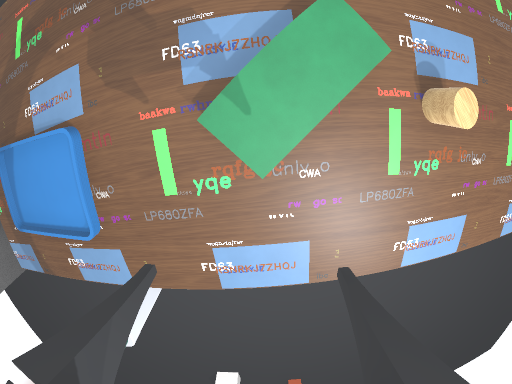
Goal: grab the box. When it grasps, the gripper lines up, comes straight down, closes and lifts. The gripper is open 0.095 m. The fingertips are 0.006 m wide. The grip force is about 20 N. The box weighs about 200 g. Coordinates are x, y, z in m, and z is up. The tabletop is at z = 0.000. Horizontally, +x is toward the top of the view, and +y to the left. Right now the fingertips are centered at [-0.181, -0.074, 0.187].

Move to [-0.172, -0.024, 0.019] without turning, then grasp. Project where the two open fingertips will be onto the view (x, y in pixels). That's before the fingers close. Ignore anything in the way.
[173, 171] and [252, 169]

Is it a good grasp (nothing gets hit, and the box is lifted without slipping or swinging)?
No.
